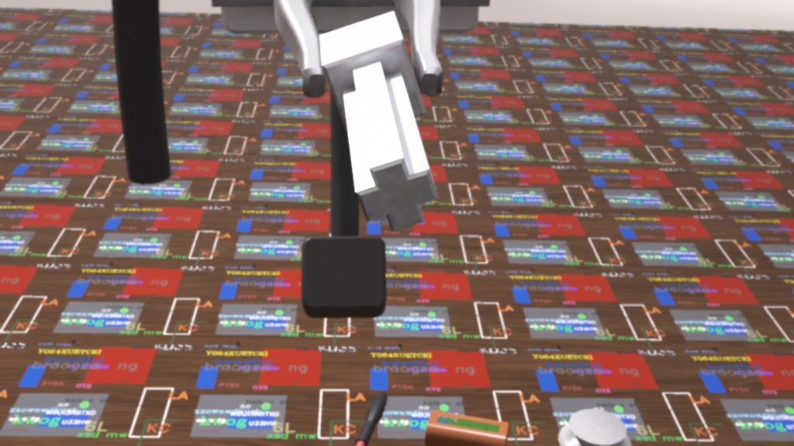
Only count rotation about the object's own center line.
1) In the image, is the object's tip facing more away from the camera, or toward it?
Toward
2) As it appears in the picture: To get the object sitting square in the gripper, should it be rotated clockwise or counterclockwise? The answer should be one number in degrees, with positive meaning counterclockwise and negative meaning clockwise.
-18
